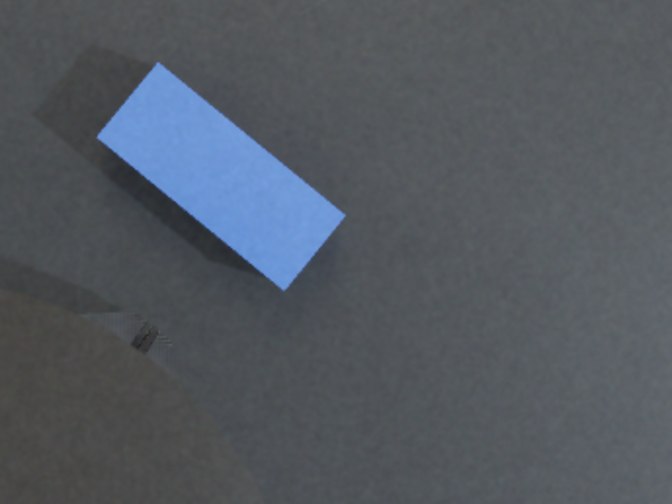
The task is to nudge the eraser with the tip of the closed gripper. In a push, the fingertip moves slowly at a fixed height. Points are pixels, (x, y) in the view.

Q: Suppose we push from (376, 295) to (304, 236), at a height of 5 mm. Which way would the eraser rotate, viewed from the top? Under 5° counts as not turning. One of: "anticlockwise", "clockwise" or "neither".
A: neither
